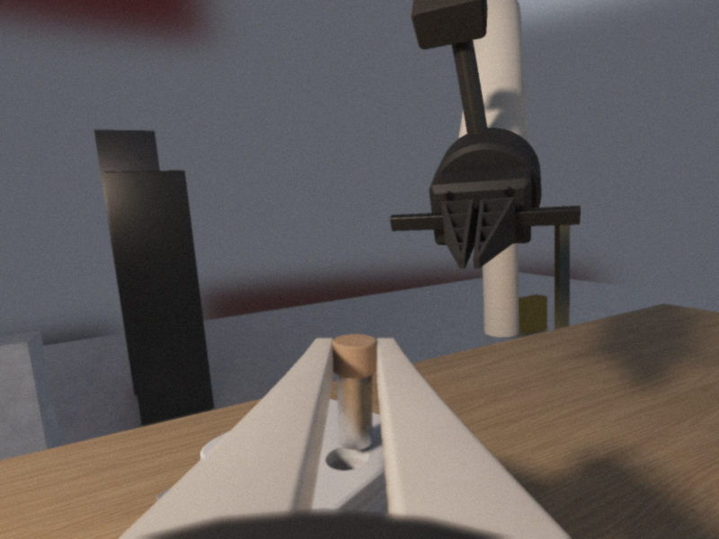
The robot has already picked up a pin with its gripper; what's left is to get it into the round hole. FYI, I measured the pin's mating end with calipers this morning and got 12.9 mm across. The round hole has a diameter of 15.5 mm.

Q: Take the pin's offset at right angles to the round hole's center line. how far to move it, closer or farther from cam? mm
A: closer, 6.6 mm
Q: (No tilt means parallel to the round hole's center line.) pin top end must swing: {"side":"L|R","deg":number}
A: {"side":"L","deg":3.7}
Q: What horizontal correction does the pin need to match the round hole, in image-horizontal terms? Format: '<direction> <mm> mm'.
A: left 3.4 mm
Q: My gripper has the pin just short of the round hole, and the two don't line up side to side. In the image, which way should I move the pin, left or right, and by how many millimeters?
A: Left, 3.4 mm
